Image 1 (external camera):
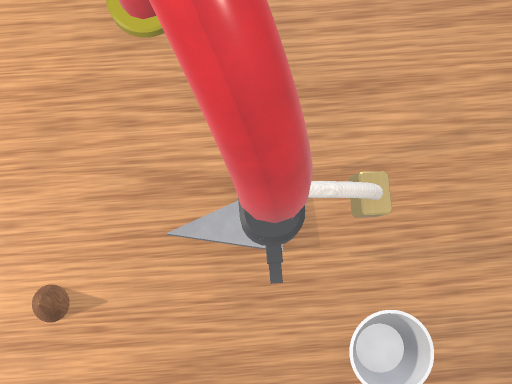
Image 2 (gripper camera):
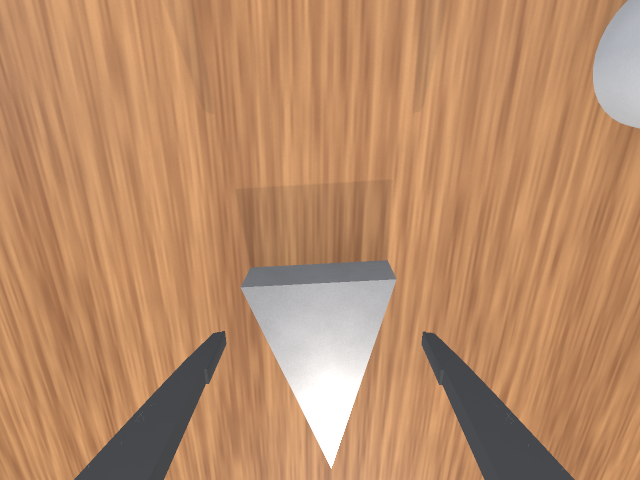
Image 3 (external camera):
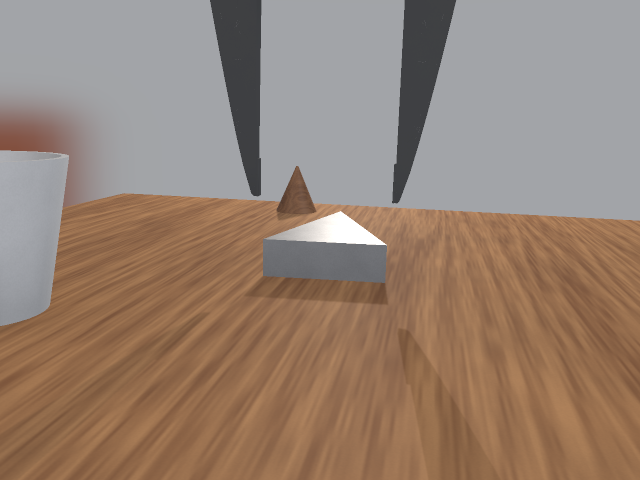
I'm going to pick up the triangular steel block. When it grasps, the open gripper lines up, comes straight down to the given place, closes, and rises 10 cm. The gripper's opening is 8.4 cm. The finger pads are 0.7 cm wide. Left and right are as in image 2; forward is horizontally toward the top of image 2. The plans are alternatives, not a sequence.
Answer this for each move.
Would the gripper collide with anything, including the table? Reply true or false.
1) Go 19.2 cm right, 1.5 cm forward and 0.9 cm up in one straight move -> false
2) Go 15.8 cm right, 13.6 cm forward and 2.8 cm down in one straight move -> true
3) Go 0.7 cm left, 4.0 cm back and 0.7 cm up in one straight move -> false
